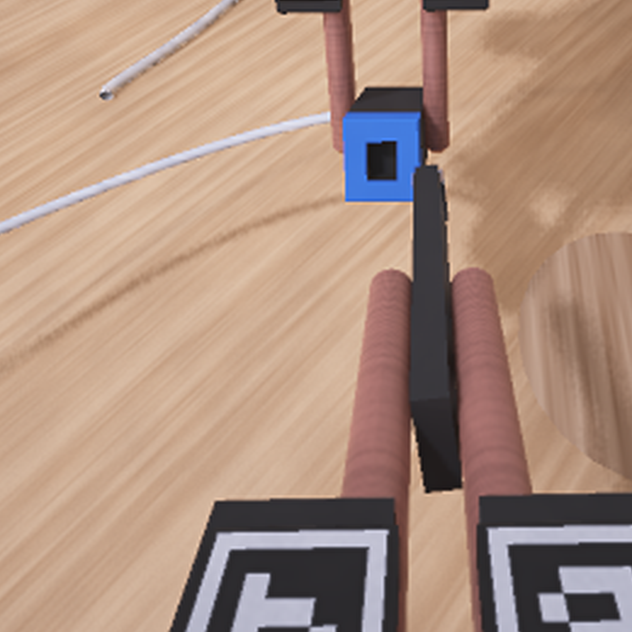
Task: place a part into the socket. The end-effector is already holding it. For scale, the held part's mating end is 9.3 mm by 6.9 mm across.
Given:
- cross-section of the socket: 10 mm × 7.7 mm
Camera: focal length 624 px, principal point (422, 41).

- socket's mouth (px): (381, 161)
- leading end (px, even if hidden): (430, 186)
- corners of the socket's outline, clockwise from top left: (365, 142), (396, 142), (397, 180), (367, 180)
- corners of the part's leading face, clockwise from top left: (416, 172), (439, 170), (443, 198), (420, 201)
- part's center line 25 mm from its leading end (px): (431, 243)
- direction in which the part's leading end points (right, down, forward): [0.00, -0.21, 0.98]
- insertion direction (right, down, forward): [0.05, -0.14, 0.99]
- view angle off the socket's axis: 20 degrees
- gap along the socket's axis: 12.0 mm
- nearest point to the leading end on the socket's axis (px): (375, 178)

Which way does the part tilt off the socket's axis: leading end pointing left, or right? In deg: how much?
4 degrees left

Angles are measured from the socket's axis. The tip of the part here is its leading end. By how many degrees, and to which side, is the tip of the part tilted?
4° to the left

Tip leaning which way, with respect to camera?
Toward the camera.

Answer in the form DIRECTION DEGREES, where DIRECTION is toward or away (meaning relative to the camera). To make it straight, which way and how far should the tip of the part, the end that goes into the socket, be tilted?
away 4

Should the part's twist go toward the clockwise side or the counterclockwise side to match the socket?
clockwise

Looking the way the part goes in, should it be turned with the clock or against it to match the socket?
With it
